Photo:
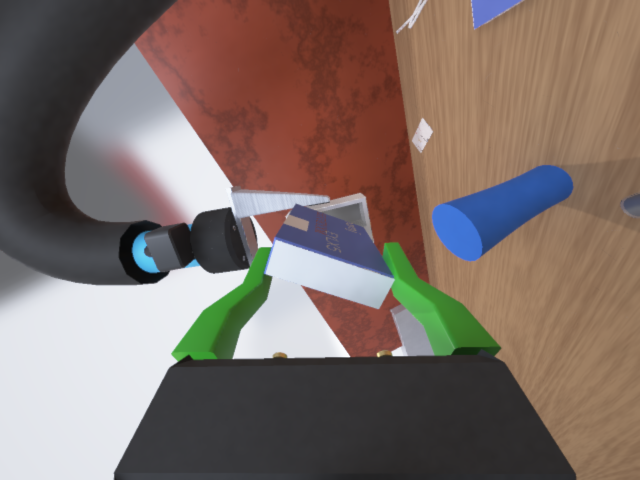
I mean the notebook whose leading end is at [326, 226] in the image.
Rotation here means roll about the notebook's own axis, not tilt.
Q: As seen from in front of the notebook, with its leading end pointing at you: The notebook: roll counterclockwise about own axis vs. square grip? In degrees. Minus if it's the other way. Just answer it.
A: 22
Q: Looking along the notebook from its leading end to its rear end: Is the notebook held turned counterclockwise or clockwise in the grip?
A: counterclockwise
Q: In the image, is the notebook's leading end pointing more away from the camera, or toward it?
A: away
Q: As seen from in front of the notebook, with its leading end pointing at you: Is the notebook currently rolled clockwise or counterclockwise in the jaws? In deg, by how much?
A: counterclockwise, 22°
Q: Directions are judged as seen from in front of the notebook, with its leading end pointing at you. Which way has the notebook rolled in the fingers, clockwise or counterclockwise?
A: counterclockwise
